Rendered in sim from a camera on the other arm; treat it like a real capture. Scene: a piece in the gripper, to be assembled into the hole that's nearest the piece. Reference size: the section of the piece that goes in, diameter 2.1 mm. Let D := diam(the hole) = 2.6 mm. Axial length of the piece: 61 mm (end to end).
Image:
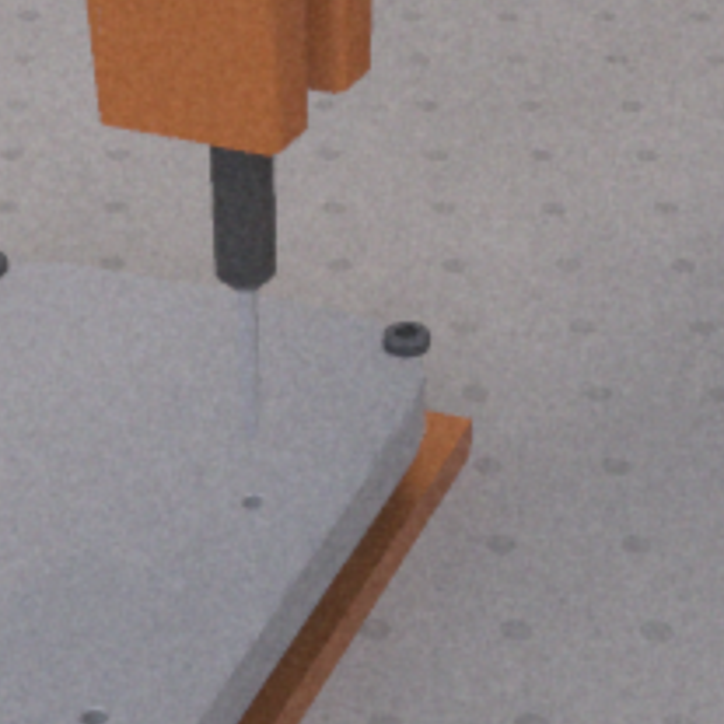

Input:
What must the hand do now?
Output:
It's lined up and straight, so push it straight in.
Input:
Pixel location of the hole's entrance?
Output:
(254, 500)
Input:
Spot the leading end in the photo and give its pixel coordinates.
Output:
(251, 439)
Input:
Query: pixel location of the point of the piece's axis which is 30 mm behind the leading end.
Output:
(242, 166)
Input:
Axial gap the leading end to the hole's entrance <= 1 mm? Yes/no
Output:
No
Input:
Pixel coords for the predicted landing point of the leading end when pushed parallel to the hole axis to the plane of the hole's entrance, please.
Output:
(253, 501)
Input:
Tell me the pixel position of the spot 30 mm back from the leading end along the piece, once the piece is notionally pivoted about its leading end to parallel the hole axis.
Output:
(242, 166)
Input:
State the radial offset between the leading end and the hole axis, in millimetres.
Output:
0.1 mm
